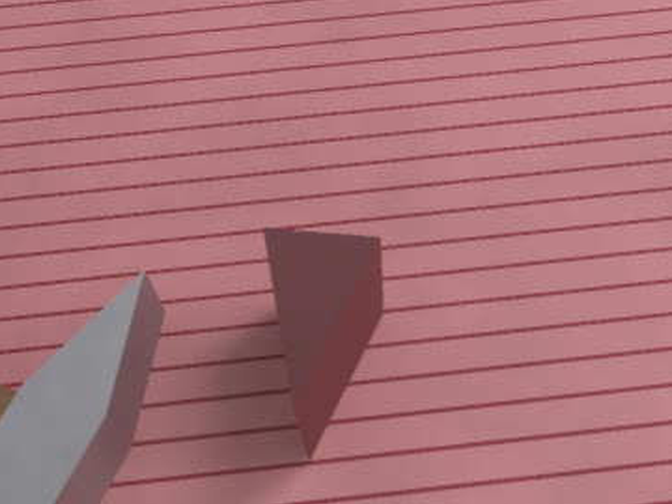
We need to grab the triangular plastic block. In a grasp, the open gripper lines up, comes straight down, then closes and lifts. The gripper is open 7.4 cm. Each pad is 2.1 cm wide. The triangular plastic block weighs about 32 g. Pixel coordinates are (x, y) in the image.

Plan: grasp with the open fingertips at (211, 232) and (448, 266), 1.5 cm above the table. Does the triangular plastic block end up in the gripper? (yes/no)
no
